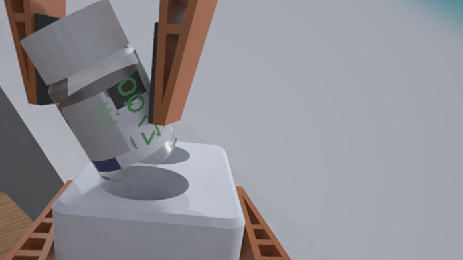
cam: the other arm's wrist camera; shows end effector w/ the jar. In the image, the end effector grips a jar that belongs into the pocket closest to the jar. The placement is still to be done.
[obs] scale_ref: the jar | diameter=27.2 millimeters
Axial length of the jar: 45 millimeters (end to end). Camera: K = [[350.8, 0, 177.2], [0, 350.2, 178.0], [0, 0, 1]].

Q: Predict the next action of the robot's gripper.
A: Swing the jar's back end 29 deg to the right and 5 deg further from the camera, pivoting on its leading end. Shift the jar 1 mm to the right and 3 mm further from the camera. Then slide it straight in.
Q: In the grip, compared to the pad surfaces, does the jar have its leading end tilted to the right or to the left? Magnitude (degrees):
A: right, 24 deg
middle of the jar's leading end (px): [140, 159]
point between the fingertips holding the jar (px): [103, 111]
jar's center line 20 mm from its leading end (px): [110, 103]
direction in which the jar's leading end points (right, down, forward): [0.40, 0.80, 0.44]
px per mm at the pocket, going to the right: 3.0
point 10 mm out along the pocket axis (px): [145, 152]
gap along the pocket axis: 9 mm
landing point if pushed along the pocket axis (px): [139, 184]
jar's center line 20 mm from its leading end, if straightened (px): [143, 96]
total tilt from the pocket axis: 29 deg
